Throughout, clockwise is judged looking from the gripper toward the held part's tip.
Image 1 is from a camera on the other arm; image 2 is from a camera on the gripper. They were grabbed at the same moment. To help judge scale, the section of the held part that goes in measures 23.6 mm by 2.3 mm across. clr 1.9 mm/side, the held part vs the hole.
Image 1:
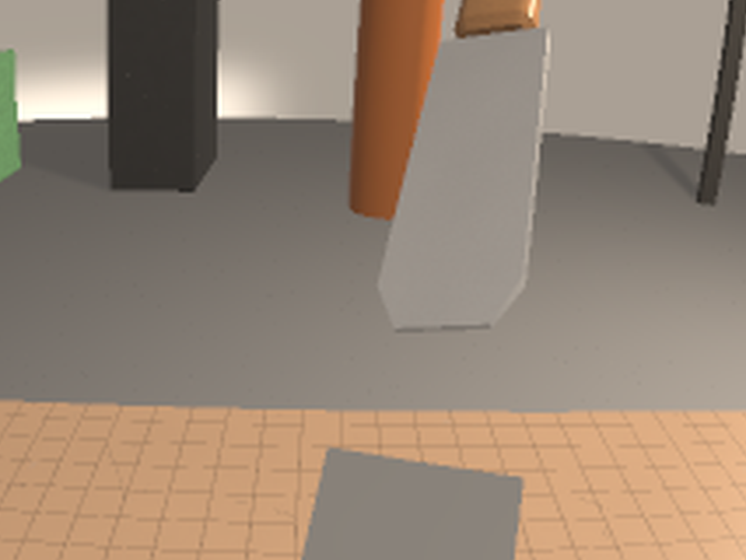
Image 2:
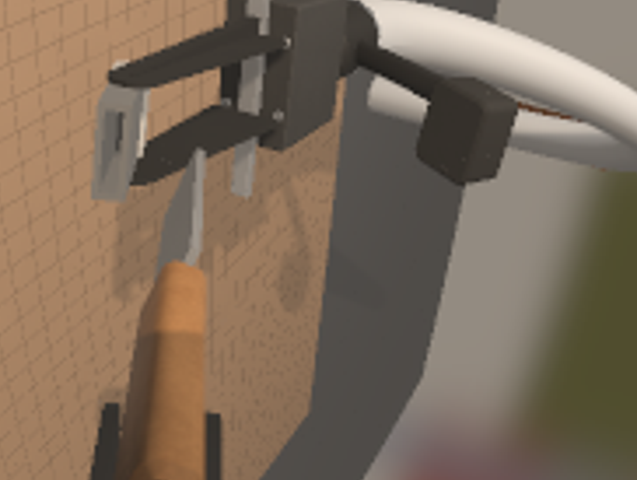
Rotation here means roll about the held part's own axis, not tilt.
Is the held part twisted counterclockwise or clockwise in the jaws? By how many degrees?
19° clockwise
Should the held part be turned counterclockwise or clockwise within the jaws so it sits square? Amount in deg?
19° counterclockwise
